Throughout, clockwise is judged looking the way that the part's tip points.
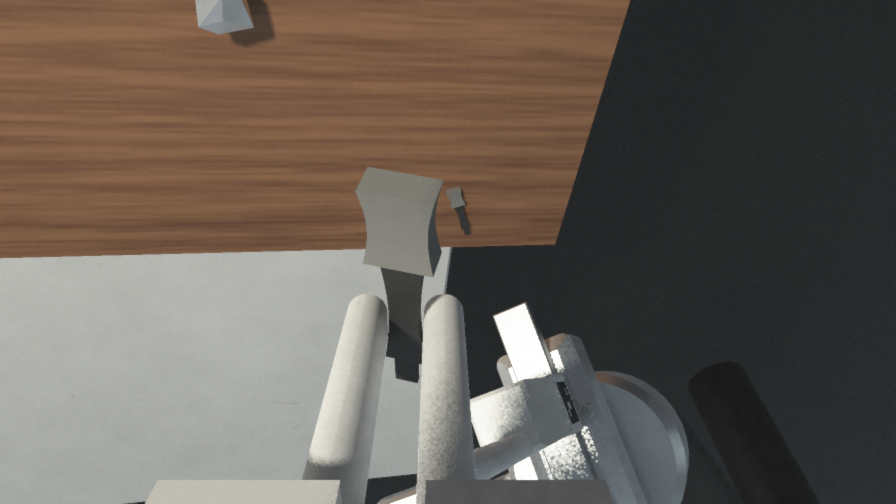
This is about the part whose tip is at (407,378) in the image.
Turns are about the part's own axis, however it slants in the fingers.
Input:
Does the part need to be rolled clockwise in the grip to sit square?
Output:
no
